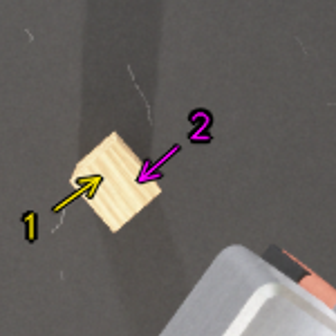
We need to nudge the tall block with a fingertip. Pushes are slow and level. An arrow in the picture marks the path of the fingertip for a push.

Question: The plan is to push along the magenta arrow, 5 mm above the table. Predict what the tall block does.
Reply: It slides, and turns clockwise by about 30° (seen from above).
